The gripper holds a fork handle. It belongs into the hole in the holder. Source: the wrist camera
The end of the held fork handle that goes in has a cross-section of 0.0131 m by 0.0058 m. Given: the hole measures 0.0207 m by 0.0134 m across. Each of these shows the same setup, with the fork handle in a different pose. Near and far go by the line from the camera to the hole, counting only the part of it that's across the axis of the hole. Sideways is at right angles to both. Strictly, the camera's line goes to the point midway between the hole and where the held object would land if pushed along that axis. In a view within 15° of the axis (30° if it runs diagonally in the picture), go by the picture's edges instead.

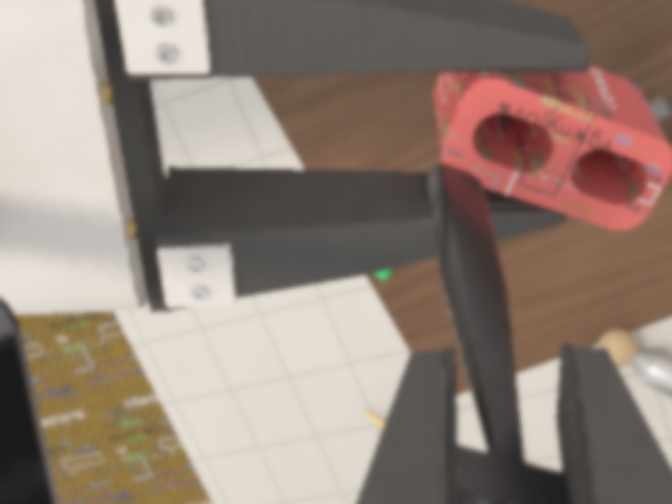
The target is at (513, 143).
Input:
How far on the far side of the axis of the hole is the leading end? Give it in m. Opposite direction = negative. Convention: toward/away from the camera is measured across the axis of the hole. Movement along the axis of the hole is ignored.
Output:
-0.0069
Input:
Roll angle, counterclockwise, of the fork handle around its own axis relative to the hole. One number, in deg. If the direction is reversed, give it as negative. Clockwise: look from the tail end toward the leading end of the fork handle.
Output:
-2

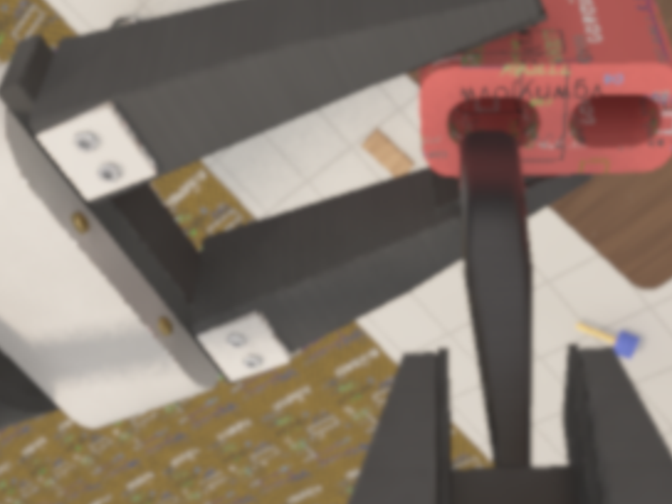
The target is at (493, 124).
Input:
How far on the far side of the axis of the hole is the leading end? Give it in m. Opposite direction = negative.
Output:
0.0012
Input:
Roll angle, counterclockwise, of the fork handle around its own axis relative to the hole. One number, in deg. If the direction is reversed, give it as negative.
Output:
0

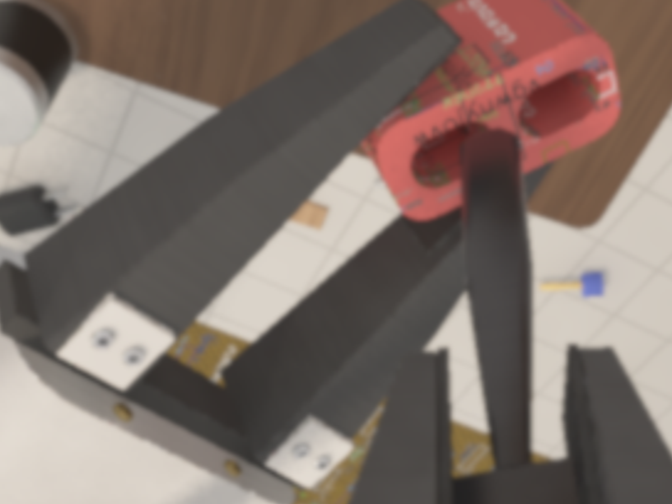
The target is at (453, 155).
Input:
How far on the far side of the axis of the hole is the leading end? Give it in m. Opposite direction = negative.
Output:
-0.0022
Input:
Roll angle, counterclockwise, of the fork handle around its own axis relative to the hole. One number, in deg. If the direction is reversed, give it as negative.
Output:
-3

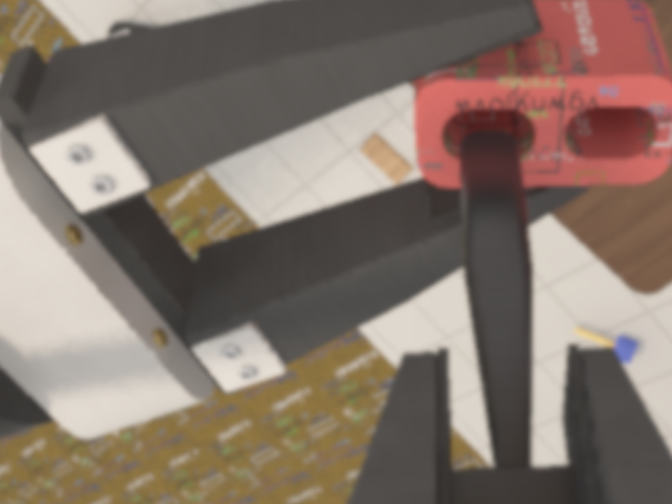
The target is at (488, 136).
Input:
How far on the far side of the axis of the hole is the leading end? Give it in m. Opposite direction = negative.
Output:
0.0000
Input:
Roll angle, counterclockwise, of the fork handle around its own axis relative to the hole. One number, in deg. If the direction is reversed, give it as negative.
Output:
0

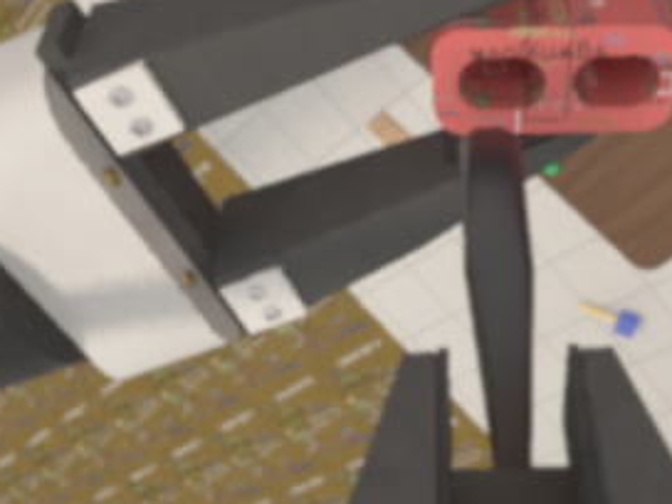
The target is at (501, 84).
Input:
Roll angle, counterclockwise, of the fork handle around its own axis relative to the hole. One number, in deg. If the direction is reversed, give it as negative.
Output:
0

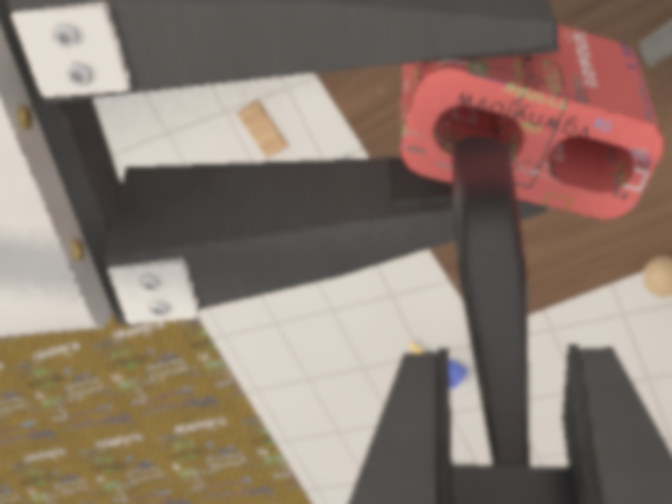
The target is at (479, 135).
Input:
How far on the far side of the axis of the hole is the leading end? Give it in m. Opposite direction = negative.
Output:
0.0000
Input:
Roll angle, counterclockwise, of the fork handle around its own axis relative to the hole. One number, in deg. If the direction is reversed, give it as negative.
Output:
12

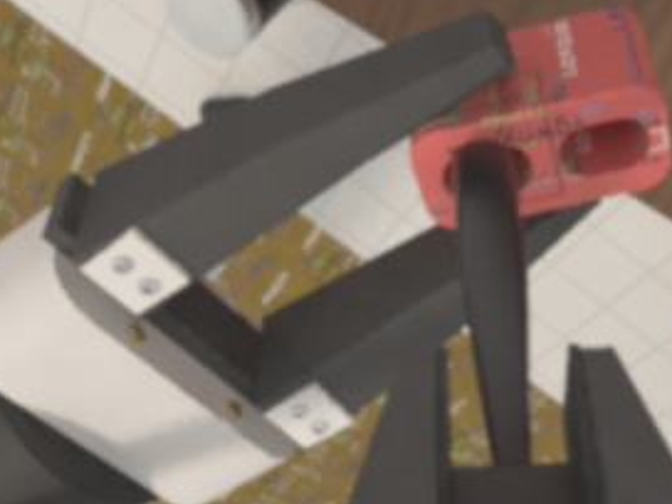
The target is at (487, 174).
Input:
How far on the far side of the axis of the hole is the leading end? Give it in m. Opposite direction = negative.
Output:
-0.0080
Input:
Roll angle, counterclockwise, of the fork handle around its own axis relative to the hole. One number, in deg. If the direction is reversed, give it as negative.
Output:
-13

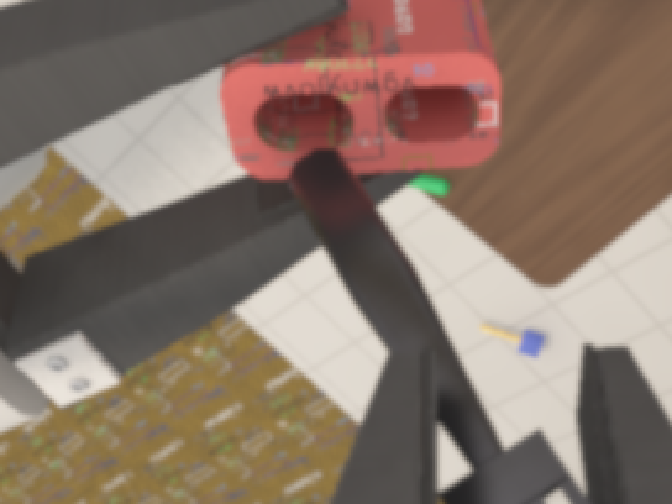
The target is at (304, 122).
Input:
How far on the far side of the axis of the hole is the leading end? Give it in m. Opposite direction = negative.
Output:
0.0082
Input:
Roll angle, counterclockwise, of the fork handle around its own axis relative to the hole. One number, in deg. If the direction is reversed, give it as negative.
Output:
22
